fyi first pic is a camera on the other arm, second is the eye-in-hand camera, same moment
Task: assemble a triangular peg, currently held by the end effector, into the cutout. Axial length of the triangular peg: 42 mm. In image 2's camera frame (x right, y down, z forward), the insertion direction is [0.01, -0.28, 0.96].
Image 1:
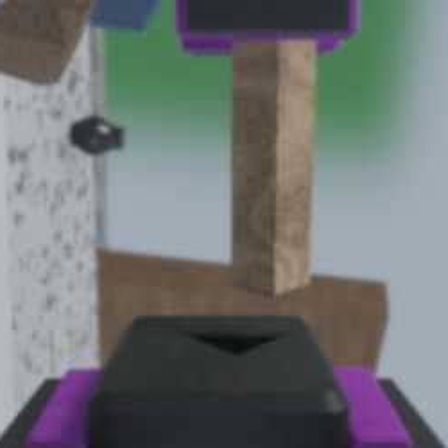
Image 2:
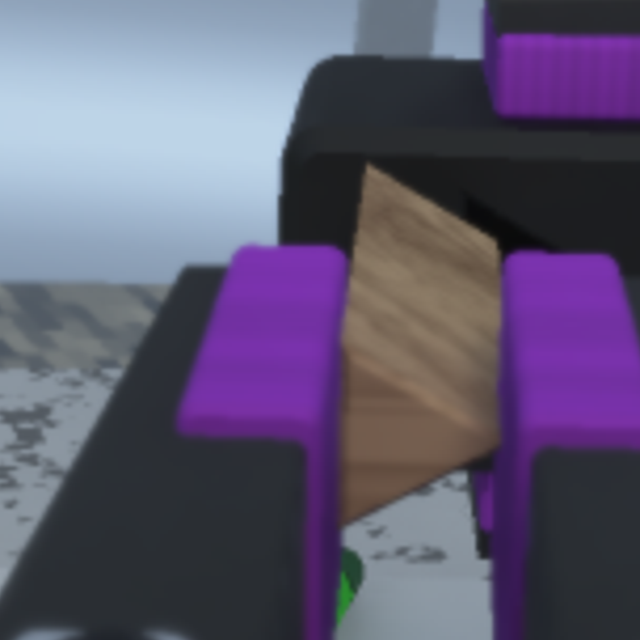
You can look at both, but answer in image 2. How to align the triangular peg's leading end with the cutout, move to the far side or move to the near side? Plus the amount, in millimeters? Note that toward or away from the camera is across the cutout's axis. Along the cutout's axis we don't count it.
Far side, 6.0 mm
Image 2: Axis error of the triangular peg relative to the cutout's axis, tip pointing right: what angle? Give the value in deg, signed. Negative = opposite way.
0
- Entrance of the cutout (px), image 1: (235, 339)
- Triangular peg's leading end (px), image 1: (271, 290)
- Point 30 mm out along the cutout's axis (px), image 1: (236, 113)
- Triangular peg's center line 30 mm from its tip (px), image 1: (275, 74)
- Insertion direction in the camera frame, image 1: [0.00, 0.97, 0.26]
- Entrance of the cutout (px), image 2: (513, 286)
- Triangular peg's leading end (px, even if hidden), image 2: (409, 237)
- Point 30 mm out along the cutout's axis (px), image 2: (528, 424)
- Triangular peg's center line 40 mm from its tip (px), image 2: (398, 431)
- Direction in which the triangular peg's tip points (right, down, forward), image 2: [0.01, -0.28, 0.96]
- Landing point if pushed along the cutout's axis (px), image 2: (410, 218)
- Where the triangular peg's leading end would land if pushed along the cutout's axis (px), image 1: (271, 327)
